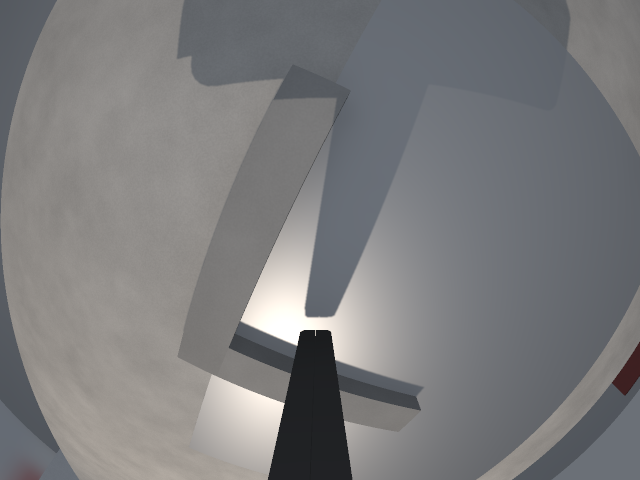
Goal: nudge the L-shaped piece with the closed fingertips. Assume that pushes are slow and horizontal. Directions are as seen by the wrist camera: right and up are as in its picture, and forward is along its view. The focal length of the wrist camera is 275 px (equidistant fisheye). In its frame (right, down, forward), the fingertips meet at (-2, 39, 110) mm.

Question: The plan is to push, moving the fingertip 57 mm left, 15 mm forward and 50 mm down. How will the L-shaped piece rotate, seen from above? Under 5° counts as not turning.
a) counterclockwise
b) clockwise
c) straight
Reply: b

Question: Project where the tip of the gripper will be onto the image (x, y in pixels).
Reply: (212, 401)

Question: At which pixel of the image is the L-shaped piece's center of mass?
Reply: (284, 323)
